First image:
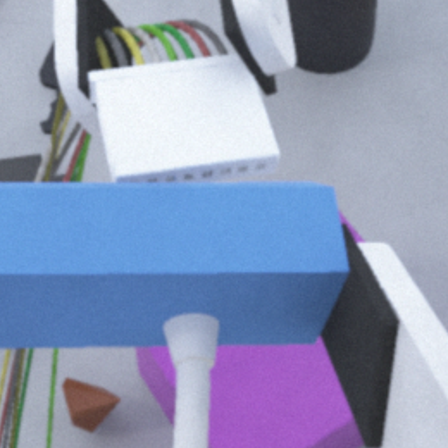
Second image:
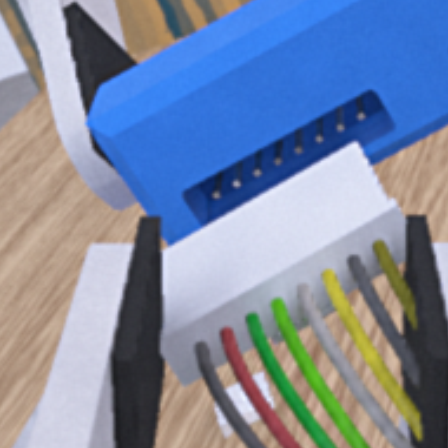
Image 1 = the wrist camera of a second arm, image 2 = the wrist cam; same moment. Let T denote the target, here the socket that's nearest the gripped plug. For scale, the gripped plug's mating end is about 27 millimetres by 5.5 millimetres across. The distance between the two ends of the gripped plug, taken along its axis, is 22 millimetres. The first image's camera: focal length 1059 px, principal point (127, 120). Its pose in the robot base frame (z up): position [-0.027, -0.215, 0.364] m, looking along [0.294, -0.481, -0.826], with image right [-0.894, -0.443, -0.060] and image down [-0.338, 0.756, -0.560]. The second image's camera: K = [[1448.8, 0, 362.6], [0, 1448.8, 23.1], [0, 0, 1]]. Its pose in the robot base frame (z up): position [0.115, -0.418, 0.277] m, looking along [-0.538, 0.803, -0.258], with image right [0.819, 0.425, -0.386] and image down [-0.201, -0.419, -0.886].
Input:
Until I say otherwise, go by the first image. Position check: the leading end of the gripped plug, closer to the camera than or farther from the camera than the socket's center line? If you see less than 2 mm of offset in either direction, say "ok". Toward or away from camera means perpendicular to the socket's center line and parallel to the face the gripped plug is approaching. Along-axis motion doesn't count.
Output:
ok
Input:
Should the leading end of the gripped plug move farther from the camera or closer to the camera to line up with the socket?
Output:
closer
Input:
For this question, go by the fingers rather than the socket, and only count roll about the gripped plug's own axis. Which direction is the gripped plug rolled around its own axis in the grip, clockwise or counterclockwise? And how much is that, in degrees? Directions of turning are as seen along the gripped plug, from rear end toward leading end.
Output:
counterclockwise, 28.9°
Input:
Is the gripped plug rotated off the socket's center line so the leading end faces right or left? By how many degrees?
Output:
right, 8.3°
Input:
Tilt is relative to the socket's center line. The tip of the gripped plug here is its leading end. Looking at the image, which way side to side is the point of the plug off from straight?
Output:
Right
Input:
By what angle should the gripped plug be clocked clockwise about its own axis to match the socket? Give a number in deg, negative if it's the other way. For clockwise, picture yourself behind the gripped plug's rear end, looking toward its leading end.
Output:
-1.9
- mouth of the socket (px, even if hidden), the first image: (183, 231)
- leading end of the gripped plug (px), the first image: (198, 175)
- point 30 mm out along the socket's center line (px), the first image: (170, 79)
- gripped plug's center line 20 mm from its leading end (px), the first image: (172, 81)
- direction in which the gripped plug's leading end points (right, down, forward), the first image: [0.18, 0.78, -0.60]
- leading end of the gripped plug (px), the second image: (266, 215)
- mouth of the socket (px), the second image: (288, 160)
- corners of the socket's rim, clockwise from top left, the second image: (179, 193), (373, 87), (398, 128), (205, 232)
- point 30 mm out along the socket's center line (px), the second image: (284, 273)
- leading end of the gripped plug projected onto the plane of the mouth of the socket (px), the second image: (268, 178)
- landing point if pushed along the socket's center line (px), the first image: (203, 233)
